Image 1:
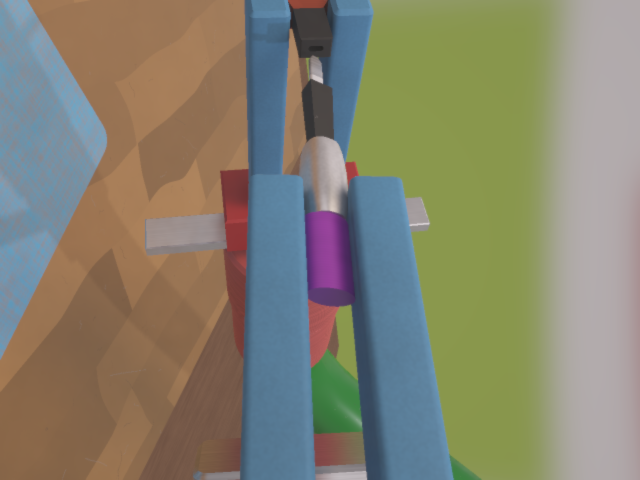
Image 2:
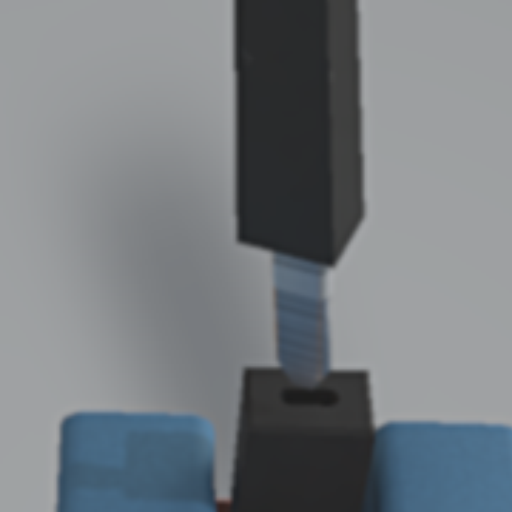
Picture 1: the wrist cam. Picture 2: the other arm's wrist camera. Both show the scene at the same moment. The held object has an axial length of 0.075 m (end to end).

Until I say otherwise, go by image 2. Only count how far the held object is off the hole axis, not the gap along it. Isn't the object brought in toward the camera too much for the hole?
Yes
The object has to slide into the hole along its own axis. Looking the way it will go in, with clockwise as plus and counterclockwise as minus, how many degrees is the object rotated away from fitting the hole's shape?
+26°
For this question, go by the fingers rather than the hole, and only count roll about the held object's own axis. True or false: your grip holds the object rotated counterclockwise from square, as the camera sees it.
False
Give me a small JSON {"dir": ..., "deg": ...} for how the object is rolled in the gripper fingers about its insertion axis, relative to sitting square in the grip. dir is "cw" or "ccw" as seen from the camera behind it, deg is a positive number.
{"dir": "cw", "deg": 26}
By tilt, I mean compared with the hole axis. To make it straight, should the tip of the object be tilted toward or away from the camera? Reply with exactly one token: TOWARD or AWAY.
TOWARD
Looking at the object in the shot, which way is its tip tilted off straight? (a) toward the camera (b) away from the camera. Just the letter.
b
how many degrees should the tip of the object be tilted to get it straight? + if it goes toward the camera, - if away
+2°
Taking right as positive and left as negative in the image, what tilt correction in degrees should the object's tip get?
-7°
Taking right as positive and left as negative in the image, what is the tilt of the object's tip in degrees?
7°
